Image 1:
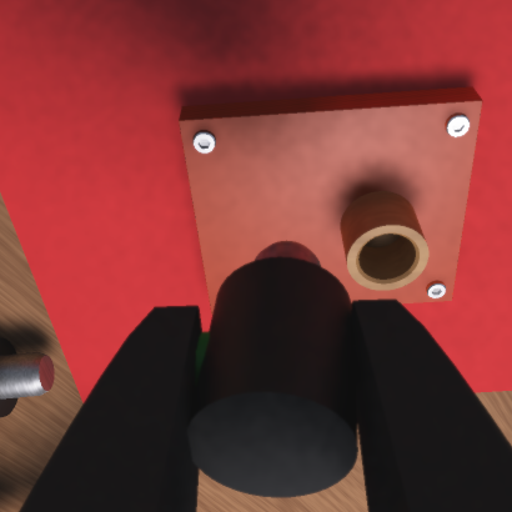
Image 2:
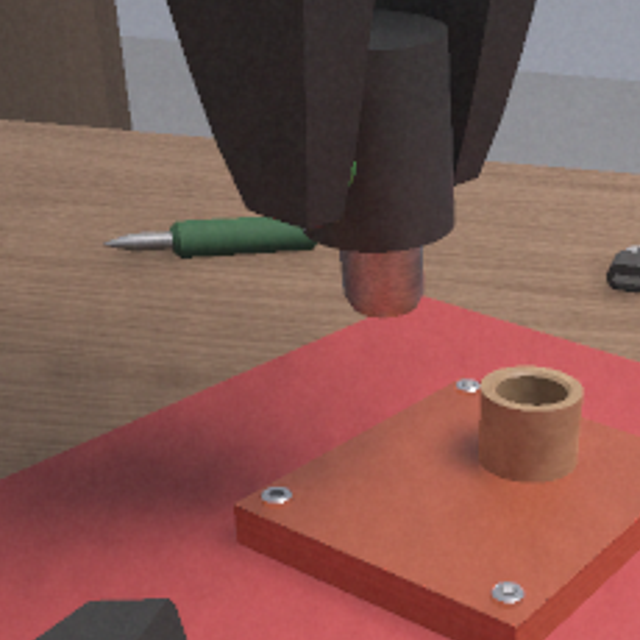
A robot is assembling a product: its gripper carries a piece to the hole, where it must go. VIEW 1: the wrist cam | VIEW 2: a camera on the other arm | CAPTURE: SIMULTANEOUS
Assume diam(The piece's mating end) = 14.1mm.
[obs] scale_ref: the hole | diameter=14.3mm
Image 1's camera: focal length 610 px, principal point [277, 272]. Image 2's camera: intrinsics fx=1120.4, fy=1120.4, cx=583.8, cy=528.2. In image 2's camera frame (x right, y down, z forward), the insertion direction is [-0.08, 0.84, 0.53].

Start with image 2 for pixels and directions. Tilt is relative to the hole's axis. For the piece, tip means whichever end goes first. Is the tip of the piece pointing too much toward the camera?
No
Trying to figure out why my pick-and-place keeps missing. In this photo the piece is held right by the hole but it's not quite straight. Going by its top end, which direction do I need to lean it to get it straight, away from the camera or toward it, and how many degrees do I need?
Away from the camera, 4°
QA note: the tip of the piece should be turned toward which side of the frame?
Left
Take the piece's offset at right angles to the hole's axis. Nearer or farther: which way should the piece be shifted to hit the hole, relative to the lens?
Farther
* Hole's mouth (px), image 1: [387, 259]
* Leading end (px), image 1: [287, 263]
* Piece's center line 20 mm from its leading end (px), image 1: [281, 330]
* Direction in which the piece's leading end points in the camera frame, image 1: [0.07, -0.62, 0.78]
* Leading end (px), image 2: [385, 303]
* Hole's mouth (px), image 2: [532, 387]
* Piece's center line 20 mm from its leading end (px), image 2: [376, 192]
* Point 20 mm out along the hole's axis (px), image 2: [537, 291]
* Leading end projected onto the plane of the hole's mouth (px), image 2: [386, 407]
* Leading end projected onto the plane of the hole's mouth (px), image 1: [284, 210]
